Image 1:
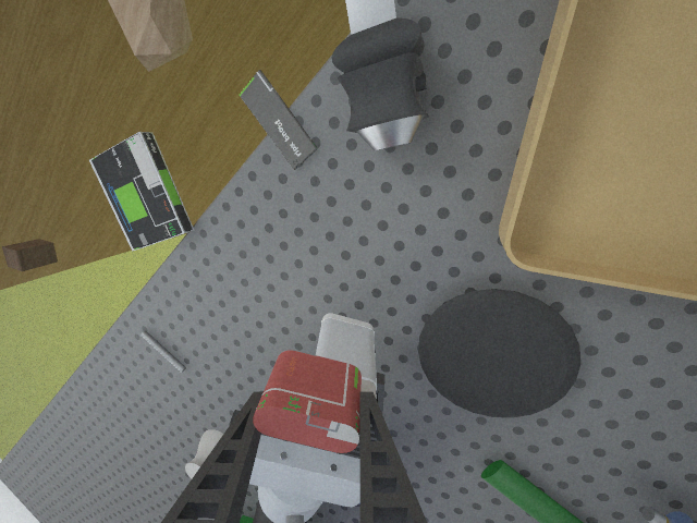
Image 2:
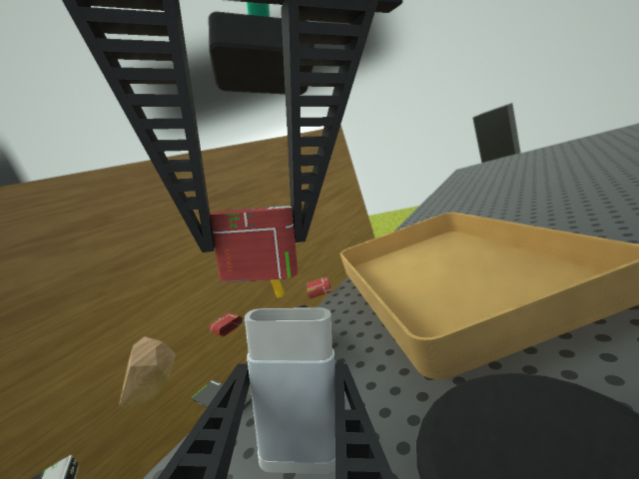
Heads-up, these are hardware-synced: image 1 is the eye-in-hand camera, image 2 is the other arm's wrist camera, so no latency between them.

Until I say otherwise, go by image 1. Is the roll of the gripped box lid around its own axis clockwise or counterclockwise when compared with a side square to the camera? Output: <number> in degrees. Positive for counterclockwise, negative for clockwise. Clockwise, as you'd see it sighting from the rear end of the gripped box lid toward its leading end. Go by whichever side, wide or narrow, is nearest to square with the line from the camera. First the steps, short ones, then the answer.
Across its leading end, its midline runs from x=277, y=358 to x=360, y=379
Square to the camera, that would run from x=277, y=360 to x=360, y=378
So it's rolled about 2° clockwise
Answer: -2
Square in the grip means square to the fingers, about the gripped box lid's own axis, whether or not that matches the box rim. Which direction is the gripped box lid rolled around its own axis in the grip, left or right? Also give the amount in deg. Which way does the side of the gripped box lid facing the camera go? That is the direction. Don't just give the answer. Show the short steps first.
Across its leading end, its midline runs from x=277, y=358 to x=360, y=379
Square in the fingers, that would run from x=277, y=368 to x=362, y=369
So it's rolled about 16° right
Answer: Right, 16°
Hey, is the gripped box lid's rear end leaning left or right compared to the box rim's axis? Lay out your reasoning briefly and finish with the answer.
Leading end at x=319, y=369
20 mm back along its center line: x=310, y=407
If it were straight, that would be at x=312, y=408
The difference has a component of 1.6 px left
At about 2.9 px/mm, that's 1.6 / 2.9 = 0.6 mm
Its rear end leans asin(0.6 / 20) = 2° that way, so its leading end points right
Answer: Left
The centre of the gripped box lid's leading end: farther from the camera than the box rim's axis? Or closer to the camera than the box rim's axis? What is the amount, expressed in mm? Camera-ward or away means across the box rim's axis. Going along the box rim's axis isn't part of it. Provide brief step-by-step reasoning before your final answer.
Image 1: leading end at x=319, y=369, box rim at x=342, y=407
Image 2: leading end at x=259, y=275, box rim at x=287, y=314
Let g be the gap along the axis, d the offset away from image 1's camera, and s the offset to the right in image 1
s ≈ -11.7 mm
In image 1 it looks -13.4 mm out along the axis: 0.72 g + 0.69 d + 0.04 s = -13.4
In image 2 it looks 17.9 mm out along the axis: 0.89 g - 0.45 d - 0.01 s = 17.9
Solving: g = 6.9 mm, d = -25.9 mm
Answer: Closer, 25.9 mm
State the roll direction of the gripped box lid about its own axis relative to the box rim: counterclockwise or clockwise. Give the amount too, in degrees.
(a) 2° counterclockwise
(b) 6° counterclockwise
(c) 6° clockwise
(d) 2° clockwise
a
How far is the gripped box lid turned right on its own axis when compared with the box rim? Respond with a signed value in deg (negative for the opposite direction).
-2
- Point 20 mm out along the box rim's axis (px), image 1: x=339, y=447
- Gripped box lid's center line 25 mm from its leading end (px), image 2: x=252, y=219
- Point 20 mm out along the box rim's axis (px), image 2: x=283, y=262
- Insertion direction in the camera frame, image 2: [0.05, 0.97, 0.24]
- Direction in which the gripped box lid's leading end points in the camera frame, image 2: [0.08, 0.97, 0.24]
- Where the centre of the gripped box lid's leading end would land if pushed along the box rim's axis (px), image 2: x=260, y=290
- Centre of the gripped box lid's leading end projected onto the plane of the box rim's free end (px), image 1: x=321, y=358
